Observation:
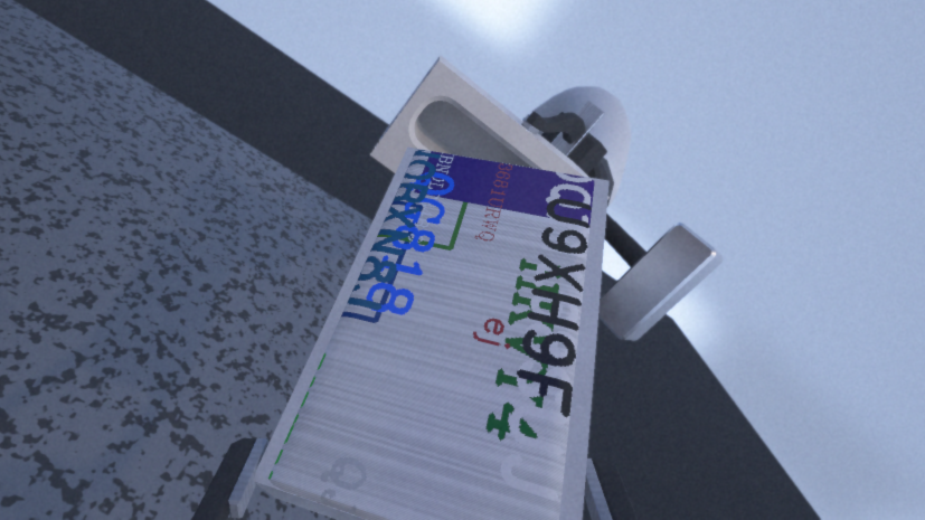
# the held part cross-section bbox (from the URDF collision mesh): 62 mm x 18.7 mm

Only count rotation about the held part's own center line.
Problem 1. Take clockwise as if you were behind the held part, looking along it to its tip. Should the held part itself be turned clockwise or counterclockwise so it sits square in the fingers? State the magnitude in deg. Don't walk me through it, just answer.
3.6° clockwise

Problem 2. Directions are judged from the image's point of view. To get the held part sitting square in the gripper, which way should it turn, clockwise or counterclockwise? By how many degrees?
3.6° clockwise
